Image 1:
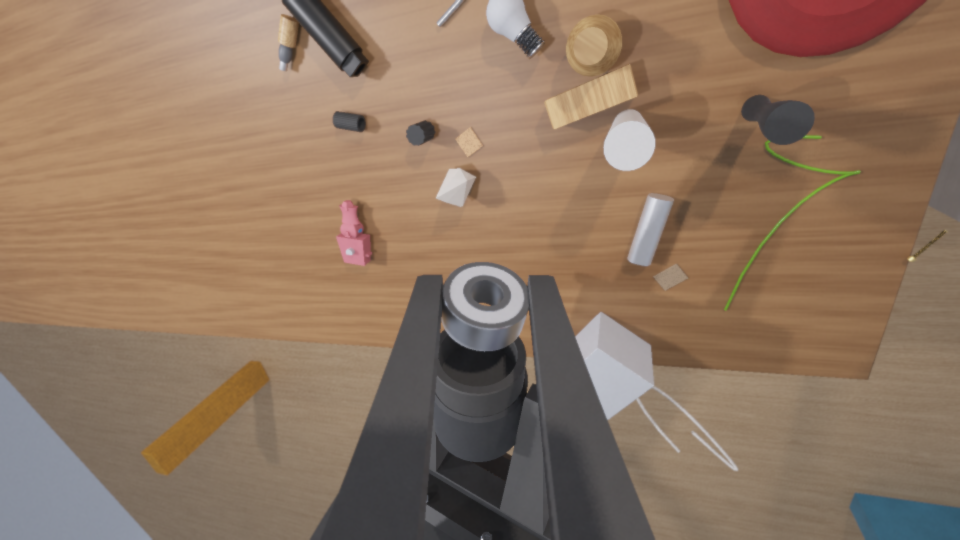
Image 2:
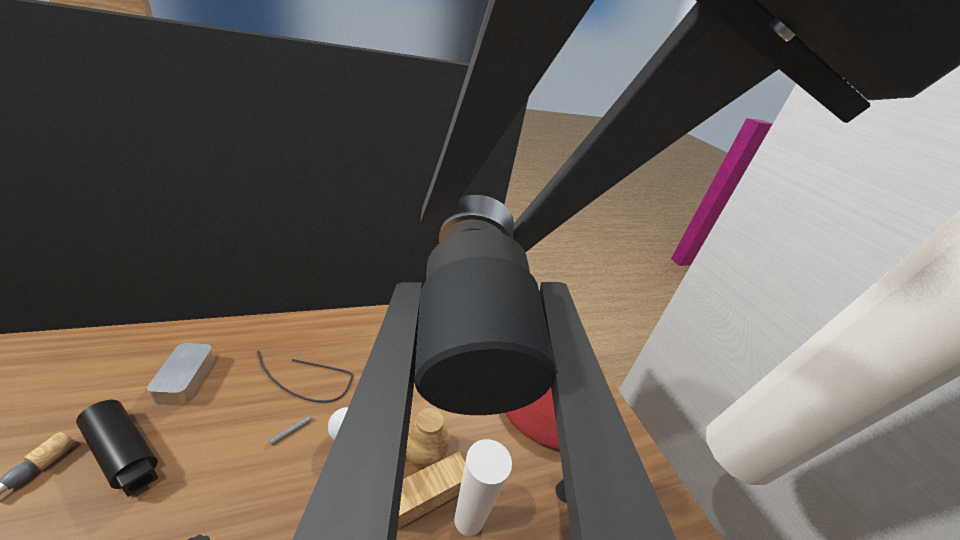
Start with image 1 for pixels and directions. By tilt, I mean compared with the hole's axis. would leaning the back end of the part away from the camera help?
yes
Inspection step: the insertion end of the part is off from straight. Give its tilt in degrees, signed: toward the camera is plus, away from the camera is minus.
-7°
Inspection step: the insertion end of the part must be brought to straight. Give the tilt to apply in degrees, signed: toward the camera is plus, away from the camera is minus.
7°
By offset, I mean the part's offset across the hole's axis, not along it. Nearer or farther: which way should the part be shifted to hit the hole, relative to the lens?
Nearer
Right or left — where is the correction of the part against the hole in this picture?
Left
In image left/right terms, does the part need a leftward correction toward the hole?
Yes
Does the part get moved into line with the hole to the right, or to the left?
left
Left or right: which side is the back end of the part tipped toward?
Right
